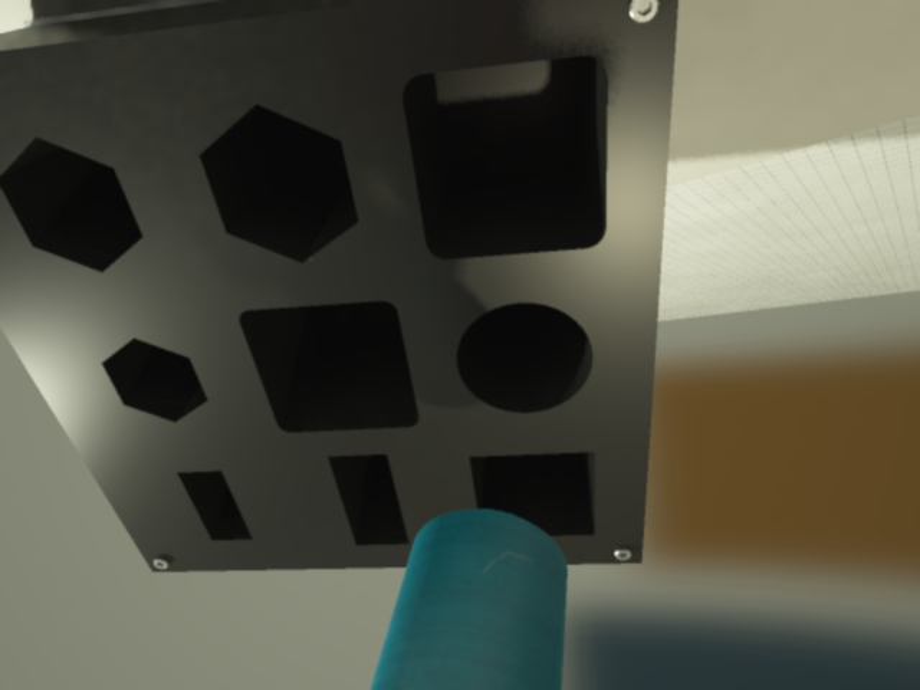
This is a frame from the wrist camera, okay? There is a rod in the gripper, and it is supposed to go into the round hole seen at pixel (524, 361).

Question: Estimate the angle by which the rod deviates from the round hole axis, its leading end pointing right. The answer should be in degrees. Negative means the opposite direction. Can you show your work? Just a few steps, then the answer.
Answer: Leading end at (490, 555)
20 mm back along its center line: (472, 656)
If it were straight, that would be at (487, 659)
The difference has a component of 14.2 px left
At about 6.23 px/mm, that's 14.2 / 6.23 = 2.3 mm
Its tail end leans asin(2.3 / 20) = 7° that way, so its leading end points right
Answer: 7
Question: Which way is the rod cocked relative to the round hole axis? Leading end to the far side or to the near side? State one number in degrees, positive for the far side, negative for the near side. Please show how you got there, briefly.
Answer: Leading end at (490, 555)
20 mm back along its center line: (472, 656)
If it were straight, that would be at (487, 659)
The difference has a component of 1.3 px to the near side
At about 3.42 px/mm, that's 1.3 / 3.42 = 0.4 mm
Its tail end leans asin(0.4 / 20) = 1° that way, so its leading end points to the far side
Answer: 1
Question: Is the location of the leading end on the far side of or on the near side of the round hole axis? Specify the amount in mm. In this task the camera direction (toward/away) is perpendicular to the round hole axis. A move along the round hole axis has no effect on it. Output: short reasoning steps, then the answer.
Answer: Leading end at (490, 555), round hole at (524, 361)
Gap along the axis ≈ 41.1 mm
Pushed straight in, it lands at (494, 411)
Its miss has a component of 50.8 px to the far side
Scale that way ≈ 3.39 px/mm
Offset = 50.8 / 3.39 = 15.0 mm
Answer: far side, 15.0 mm
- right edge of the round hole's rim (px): (592, 361)
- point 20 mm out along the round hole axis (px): (525, 419)
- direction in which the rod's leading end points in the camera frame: [0.18, -0.54, 0.82]
